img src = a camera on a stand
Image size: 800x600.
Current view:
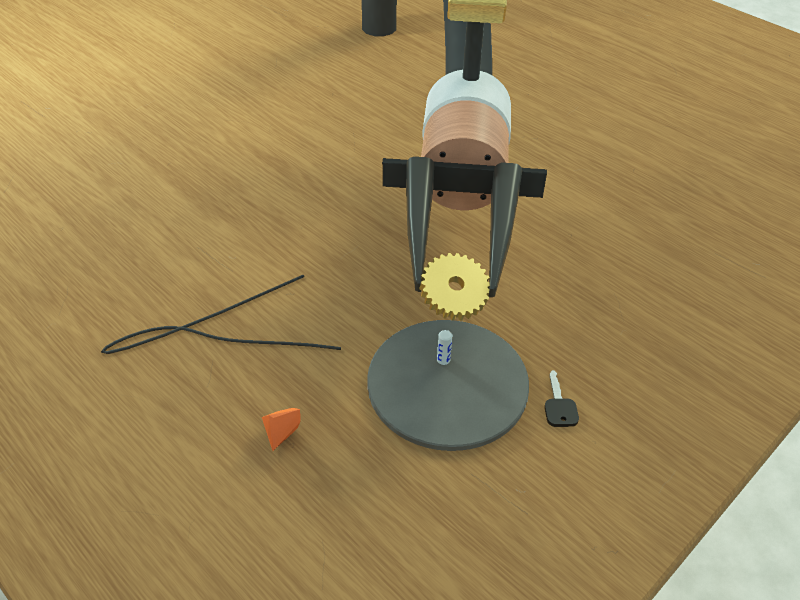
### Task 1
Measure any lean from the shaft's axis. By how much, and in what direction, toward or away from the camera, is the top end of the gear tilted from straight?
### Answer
15° toward the camera
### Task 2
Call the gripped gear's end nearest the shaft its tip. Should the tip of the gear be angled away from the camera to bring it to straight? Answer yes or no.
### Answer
no
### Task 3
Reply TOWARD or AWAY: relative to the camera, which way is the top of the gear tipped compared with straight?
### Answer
TOWARD
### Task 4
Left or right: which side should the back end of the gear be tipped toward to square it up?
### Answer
Left
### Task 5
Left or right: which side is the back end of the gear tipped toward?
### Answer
Right
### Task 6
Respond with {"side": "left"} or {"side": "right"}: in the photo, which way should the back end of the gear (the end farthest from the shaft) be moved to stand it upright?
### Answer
{"side": "left"}
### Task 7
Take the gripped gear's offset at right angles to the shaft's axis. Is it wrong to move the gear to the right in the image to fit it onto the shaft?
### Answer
Yes
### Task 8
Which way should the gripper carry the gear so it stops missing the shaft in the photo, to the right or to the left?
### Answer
It should carry it to the left.
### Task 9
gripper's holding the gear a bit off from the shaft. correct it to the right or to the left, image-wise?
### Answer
to the left
